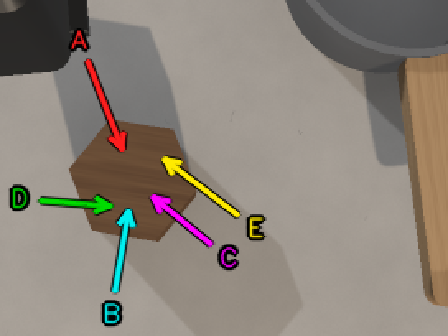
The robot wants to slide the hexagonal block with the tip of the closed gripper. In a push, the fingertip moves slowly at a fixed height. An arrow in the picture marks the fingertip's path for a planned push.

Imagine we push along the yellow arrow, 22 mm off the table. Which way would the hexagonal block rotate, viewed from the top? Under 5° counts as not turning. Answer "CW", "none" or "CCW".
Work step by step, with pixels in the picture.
The push goes from [237, 214] to [165, 159].
In the picture, it goes mostly left.
The center of mass is at [135, 183].
The push's line passes above the center of mass.
Pushing left, above the center of mass, turns it counterclockwise.
Answer: CCW
